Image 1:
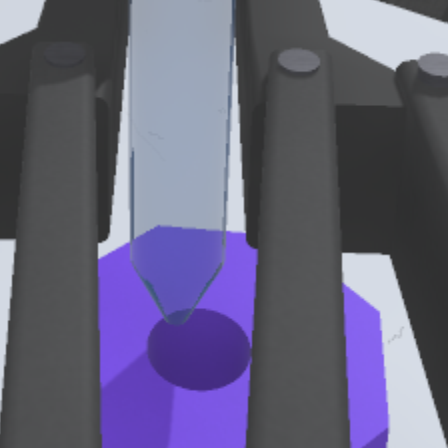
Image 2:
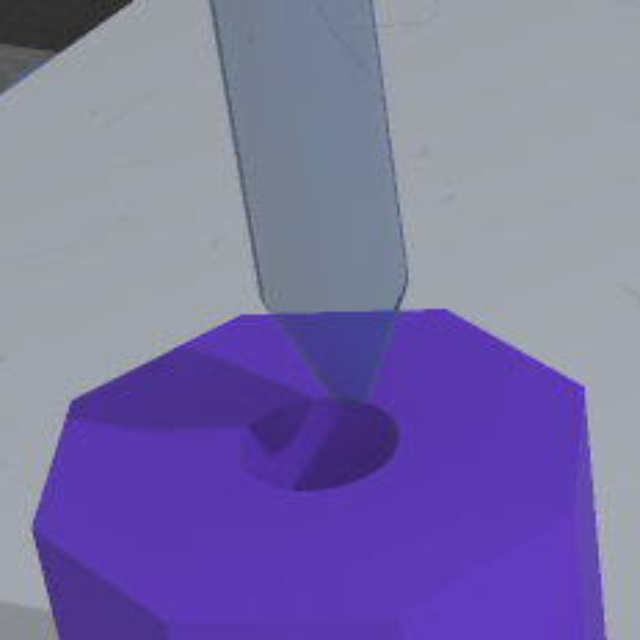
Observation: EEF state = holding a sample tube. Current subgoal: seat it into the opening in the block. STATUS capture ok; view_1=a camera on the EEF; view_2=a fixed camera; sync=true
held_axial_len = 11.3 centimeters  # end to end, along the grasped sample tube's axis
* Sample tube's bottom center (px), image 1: x=175, y=316
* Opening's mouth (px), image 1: x=198, y=348
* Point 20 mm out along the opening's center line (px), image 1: x=201, y=257
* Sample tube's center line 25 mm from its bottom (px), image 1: x=178, y=201
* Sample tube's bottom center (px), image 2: x=351, y=396
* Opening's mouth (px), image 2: x=318, y=443
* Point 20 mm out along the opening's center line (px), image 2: x=292, y=282
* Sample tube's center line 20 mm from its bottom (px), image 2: x=326, y=234
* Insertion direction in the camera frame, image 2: [0.03, 0.75, 0.67]
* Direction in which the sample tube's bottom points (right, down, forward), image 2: [0.03, 0.75, 0.67]
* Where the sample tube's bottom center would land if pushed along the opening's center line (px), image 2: x=354, y=420
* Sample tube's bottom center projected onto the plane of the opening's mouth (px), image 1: x=175, y=329
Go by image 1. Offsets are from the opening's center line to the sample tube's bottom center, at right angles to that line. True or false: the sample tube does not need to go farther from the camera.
True
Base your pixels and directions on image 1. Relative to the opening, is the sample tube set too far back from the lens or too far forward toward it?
Too far back from the lens, 3.7 mm.
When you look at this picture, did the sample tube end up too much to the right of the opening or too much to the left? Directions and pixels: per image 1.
left
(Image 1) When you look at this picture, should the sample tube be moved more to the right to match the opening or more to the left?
right
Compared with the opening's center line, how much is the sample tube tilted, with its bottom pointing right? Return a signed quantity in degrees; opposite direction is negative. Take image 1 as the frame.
0
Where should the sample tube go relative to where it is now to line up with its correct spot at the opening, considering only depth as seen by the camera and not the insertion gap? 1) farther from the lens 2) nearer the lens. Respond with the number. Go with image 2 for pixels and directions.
2
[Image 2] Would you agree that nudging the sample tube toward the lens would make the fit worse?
No
